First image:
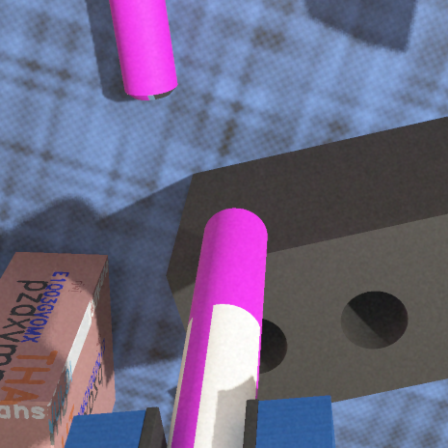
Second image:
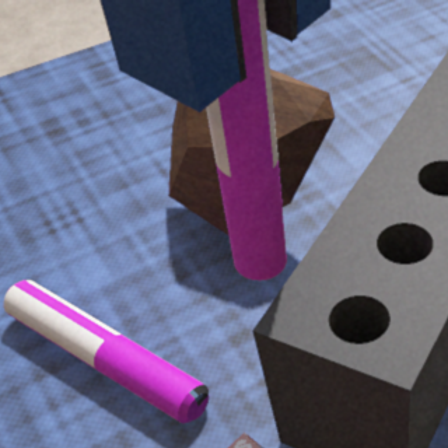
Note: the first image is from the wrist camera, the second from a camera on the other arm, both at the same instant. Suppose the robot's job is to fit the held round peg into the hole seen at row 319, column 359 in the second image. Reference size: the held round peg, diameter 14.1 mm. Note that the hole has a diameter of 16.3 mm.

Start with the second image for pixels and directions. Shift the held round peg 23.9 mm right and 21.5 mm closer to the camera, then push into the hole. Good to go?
Not yet. Swing the held round peg's rear end 3° left and 3° farther from the camera, pivoting on its tip. Then make that move, and slide it straight in.
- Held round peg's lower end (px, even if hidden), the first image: (236, 231)
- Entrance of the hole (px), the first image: (253, 346)
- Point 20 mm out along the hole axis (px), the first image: (249, 395)
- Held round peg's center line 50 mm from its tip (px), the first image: (219, 371)
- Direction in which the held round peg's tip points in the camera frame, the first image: [-0.04, -0.49, 0.87]
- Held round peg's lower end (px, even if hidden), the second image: (261, 264)
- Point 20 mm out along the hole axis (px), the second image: (356, 268)
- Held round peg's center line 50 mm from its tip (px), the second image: (241, 119)
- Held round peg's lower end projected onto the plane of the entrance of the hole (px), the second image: (262, 269)
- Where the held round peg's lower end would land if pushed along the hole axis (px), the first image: (236, 227)
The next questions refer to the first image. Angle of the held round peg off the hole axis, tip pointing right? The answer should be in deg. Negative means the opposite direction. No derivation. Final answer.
-1
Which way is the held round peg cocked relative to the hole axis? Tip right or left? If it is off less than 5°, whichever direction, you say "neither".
neither
